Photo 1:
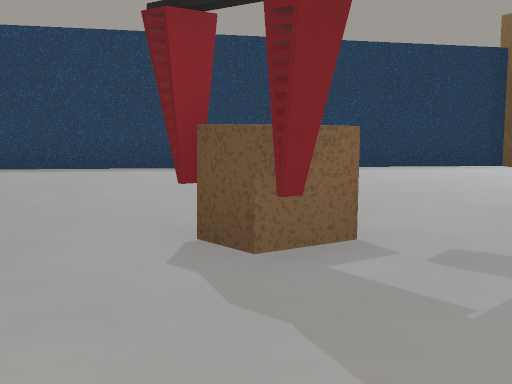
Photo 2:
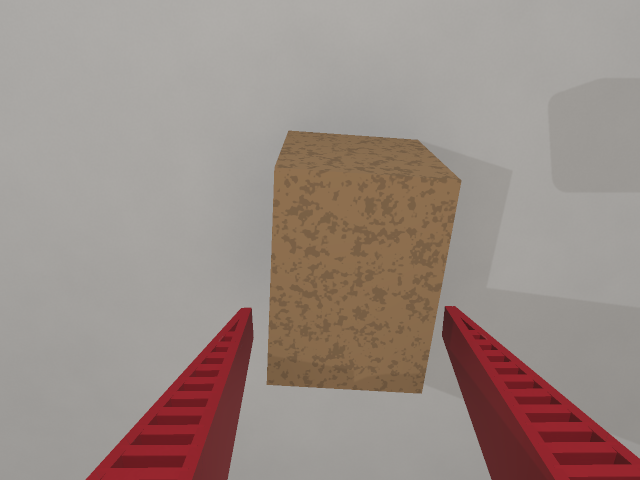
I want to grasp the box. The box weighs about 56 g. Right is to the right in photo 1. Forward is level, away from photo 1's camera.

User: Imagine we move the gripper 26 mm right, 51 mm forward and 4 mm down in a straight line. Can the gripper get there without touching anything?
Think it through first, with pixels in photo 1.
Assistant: Path of the gripper's tip: (235, 188) to (282, 187)
Height above the table: 29 mm to 25 mm
After 31 mm, a finger hits the box at (327, 125).
Answer: No
